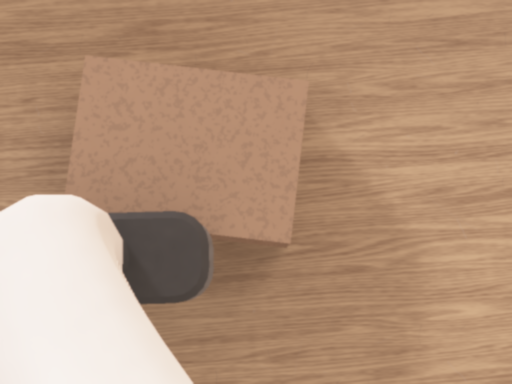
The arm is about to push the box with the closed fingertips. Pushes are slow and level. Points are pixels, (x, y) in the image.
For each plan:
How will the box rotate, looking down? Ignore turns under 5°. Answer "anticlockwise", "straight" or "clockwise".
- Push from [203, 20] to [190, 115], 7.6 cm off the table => straight
